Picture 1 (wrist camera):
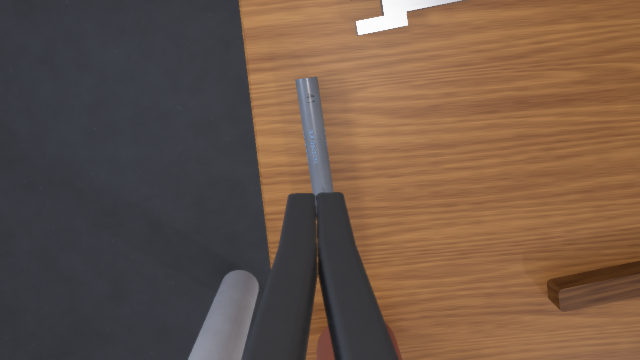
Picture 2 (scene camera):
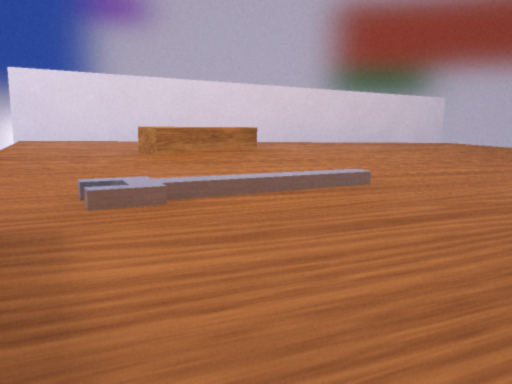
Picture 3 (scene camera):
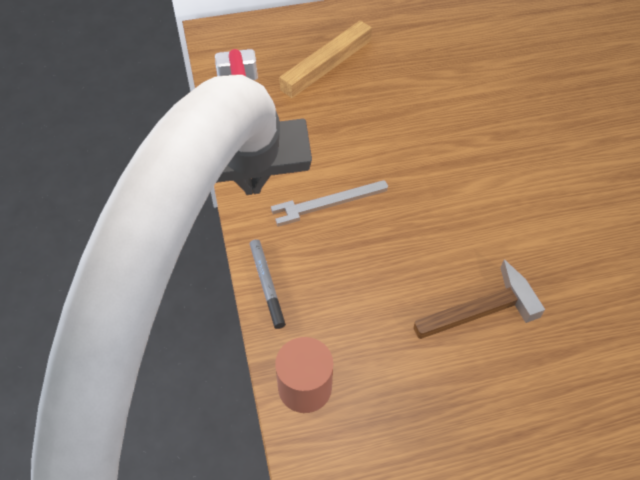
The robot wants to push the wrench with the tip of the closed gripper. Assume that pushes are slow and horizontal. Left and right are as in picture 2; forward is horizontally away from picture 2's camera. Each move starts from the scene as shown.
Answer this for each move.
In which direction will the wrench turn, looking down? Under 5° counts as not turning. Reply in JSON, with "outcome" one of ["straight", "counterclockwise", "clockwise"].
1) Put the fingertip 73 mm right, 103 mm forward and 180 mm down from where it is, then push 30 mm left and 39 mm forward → {"outcome": "clockwise"}
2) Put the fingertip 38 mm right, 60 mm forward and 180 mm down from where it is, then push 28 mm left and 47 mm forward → {"outcome": "clockwise"}
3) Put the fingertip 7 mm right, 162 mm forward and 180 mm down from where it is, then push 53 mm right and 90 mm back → {"outcome": "counterclockwise"}
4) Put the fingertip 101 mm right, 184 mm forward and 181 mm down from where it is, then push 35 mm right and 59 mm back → {"outcome": "clockwise"}
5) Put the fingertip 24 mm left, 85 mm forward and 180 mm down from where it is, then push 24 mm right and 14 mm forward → {"outcome": "straight"}
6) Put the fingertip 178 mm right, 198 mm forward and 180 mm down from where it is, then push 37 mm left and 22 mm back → {"outcome": "straight"}
